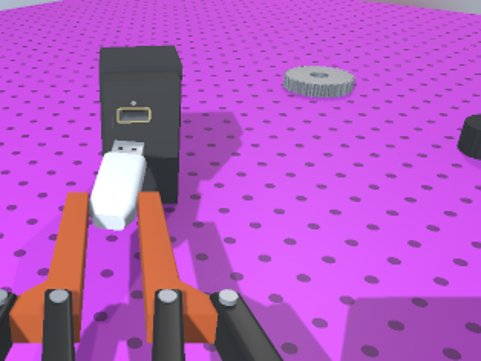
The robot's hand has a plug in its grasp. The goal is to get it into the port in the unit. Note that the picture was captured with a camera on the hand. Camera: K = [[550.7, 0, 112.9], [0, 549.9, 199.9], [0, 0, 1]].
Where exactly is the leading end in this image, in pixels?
(129, 145)

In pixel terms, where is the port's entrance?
(133, 115)

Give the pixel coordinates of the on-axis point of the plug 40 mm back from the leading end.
(112, 209)

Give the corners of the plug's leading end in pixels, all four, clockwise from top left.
(114, 139), (144, 142), (144, 151), (114, 149)

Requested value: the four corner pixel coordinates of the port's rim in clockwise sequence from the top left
(118, 109), (148, 108), (148, 120), (118, 121)

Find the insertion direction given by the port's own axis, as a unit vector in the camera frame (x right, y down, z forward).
[0.00, -0.49, 0.87]

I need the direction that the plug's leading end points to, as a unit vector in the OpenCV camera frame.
[0.17, -0.63, 0.76]

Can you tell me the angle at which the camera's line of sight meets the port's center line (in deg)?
20.6°

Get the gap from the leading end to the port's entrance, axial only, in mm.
17 mm

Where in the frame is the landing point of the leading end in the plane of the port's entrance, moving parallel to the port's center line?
(128, 129)

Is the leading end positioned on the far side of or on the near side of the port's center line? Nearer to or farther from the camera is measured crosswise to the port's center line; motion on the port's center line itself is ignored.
Far side

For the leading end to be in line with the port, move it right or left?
Right

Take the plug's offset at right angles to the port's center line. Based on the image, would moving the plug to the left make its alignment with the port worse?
Yes

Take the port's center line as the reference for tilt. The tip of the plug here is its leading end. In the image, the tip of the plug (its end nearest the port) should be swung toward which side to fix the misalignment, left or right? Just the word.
left

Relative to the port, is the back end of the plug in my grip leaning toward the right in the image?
No

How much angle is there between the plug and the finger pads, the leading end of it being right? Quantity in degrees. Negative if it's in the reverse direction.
9.9

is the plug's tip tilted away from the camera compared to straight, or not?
no

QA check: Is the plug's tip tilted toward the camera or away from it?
The tip is tilted 9.2° toward the camera.

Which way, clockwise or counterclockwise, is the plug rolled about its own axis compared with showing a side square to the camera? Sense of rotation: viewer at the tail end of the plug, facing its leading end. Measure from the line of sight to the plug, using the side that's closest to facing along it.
Counterclockwise
